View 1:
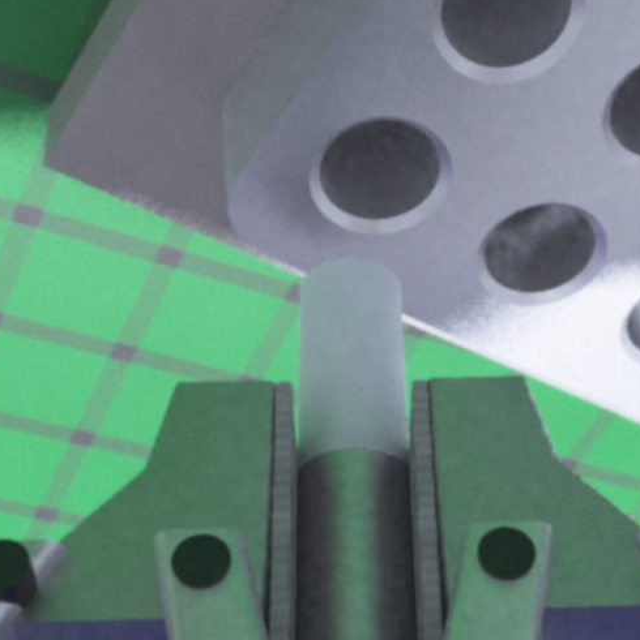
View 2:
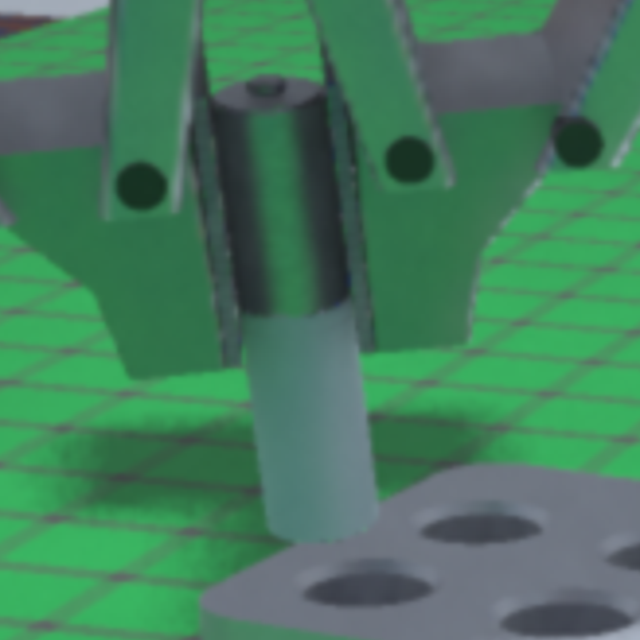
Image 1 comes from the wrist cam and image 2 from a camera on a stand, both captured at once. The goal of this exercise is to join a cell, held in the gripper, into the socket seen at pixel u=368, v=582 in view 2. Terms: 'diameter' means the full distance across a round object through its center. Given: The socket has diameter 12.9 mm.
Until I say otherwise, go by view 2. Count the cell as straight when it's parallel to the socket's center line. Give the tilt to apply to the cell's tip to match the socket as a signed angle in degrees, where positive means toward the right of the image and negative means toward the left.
-5°
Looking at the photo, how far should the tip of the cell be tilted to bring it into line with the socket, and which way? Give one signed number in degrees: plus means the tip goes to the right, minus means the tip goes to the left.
-5°
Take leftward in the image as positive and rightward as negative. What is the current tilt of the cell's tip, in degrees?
-5°
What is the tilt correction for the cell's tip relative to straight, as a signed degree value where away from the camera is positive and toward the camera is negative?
-7°
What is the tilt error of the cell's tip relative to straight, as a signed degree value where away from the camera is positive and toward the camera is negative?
+7°
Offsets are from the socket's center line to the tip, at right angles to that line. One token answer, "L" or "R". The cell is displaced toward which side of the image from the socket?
L
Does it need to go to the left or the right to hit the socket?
right
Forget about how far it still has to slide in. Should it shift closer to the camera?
No
